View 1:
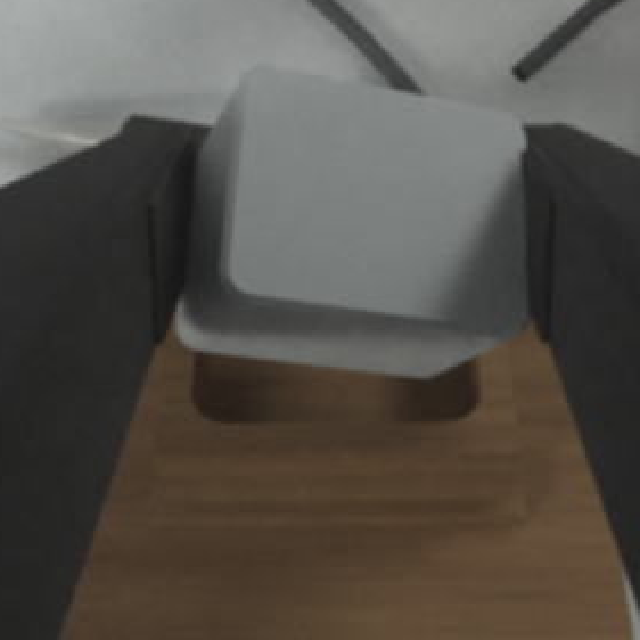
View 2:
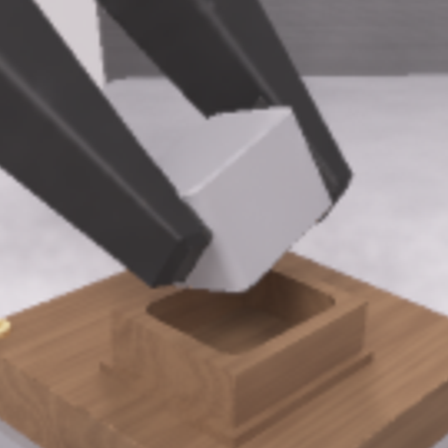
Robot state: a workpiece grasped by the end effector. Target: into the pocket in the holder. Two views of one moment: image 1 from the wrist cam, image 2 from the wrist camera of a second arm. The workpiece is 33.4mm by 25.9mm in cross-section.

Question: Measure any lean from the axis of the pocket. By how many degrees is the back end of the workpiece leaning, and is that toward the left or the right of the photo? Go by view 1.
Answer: 18°, toward the right.
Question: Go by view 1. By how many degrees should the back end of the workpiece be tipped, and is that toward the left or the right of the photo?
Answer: 18°, toward the left.
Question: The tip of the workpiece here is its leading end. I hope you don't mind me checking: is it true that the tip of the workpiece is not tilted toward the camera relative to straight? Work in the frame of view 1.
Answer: Yes
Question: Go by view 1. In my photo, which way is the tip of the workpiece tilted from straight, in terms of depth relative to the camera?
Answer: Away from the camera
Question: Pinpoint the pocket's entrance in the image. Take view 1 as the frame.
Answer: (336, 320)
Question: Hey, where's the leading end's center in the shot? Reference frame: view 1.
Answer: (318, 260)
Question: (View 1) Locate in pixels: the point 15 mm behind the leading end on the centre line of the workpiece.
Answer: (358, 223)
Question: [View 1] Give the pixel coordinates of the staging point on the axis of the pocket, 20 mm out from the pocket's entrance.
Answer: (334, 229)
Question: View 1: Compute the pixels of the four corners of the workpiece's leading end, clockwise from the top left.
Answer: (202, 146), (439, 188), (436, 375), (178, 343)
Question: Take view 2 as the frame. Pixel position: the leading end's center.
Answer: (251, 245)
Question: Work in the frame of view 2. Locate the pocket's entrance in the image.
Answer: (243, 304)
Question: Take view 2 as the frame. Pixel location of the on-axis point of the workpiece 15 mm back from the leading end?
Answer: (221, 186)
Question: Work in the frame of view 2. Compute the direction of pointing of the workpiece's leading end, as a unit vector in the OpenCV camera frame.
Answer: [0.38, 0.78, 0.49]
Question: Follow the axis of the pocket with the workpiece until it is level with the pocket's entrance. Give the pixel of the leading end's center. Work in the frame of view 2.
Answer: (248, 301)
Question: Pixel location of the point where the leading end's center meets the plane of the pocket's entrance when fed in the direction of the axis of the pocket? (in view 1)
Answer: (321, 321)
